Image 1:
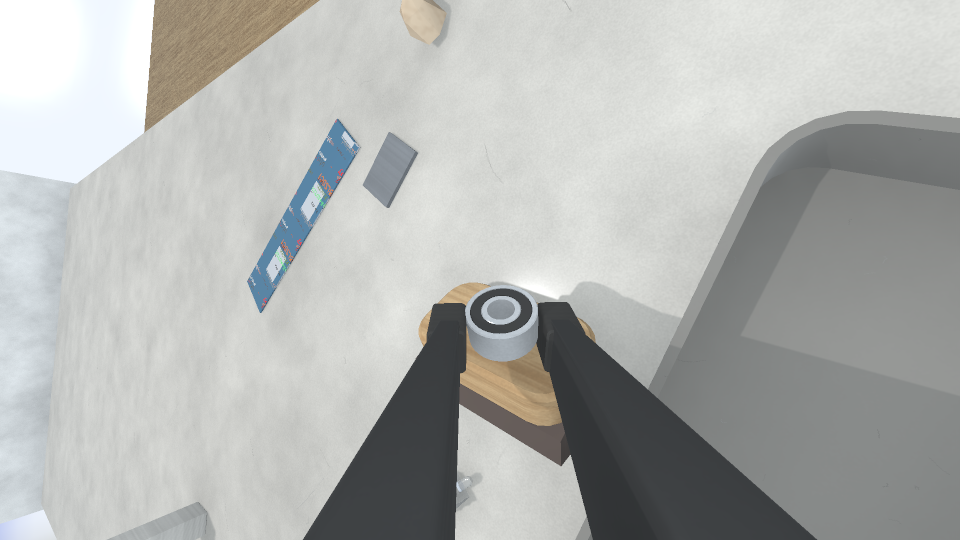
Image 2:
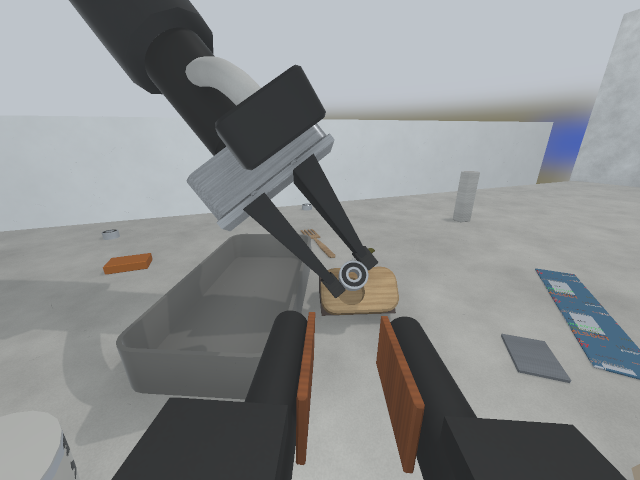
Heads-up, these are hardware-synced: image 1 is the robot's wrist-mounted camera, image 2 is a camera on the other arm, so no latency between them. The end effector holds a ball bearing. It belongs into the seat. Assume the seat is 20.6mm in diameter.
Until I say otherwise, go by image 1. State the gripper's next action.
Swing the ball bearing's tail end 3 degrees left, pivoting on its leading end. Shift the ball bearing 0.005 m right and 0.006 m away from the camera. Then push it straight in.
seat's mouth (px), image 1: (521, 332)
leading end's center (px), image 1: (503, 332)
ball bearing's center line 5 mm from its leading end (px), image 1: (502, 320)
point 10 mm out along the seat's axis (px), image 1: (518, 311)
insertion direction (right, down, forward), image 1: [0.16, 0.76, 0.63]
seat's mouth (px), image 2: (351, 290)
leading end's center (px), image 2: (352, 277)
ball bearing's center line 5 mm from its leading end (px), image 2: (353, 275)
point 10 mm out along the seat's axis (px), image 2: (353, 288)
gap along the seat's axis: 0.009 m
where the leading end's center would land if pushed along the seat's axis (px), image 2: (350, 279)
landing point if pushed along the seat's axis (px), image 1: (506, 351)
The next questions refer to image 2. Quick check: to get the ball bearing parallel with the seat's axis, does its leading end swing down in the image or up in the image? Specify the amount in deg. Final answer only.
2 degrees down
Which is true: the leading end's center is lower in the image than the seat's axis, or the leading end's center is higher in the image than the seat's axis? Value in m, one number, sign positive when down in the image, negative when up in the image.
-0.008
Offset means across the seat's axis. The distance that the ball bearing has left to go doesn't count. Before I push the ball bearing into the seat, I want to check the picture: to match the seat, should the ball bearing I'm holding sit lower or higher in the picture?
lower
